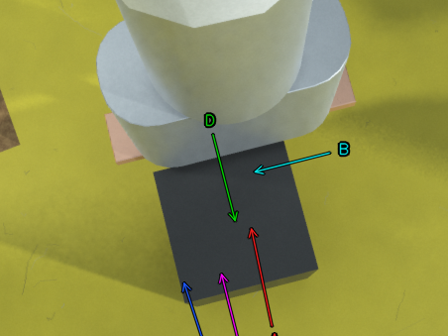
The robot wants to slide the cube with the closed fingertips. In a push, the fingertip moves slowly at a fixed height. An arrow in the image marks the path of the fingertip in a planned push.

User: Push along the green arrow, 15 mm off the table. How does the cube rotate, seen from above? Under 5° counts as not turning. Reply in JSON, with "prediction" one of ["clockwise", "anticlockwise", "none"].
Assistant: {"prediction": "none"}
